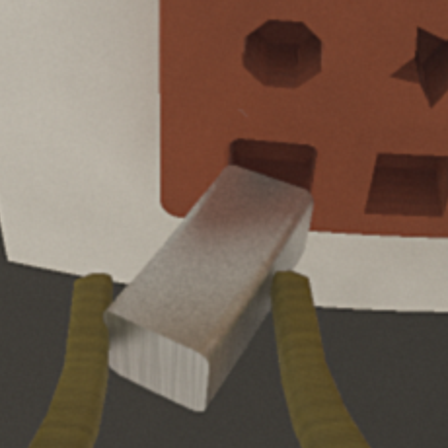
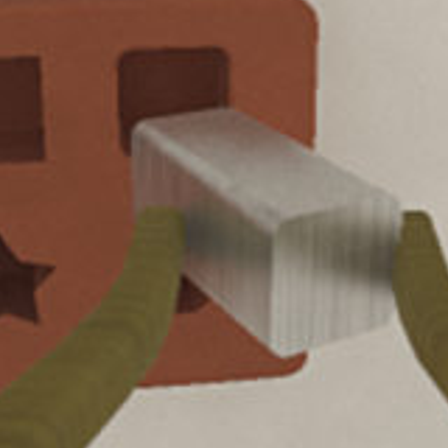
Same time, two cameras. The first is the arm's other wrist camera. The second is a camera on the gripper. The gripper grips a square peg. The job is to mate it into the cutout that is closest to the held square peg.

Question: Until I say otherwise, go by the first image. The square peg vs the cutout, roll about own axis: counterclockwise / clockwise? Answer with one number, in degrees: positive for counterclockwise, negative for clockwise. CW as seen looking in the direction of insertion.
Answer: 0

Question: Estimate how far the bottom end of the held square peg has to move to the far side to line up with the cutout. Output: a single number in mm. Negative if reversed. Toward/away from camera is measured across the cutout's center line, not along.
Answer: 5

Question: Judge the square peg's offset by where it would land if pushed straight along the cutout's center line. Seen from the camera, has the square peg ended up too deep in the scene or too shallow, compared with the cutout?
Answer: Too shallow

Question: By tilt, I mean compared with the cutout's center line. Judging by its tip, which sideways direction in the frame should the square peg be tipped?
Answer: Left

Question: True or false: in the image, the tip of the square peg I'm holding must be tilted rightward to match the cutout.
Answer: False
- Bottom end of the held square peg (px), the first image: (264, 211)
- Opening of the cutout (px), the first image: (270, 176)
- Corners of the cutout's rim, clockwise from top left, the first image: (229, 139), (318, 147), (308, 210), (224, 202)
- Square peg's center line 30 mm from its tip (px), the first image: (180, 330)
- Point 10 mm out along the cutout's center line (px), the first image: (266, 211)
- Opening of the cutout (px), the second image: (174, 104)
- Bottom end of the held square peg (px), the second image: (188, 171)
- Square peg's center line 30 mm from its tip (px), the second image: (302, 251)
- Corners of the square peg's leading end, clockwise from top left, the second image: (130, 122), (241, 104), (240, 215), (134, 238)
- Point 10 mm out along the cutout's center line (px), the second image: (181, 124)
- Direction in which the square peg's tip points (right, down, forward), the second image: [-0.52, -0.26, 0.82]
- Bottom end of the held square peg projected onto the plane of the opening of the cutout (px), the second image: (176, 136)
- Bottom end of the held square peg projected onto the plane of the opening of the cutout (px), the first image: (271, 157)

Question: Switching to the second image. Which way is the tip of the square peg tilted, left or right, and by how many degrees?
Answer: Left, 19 degrees
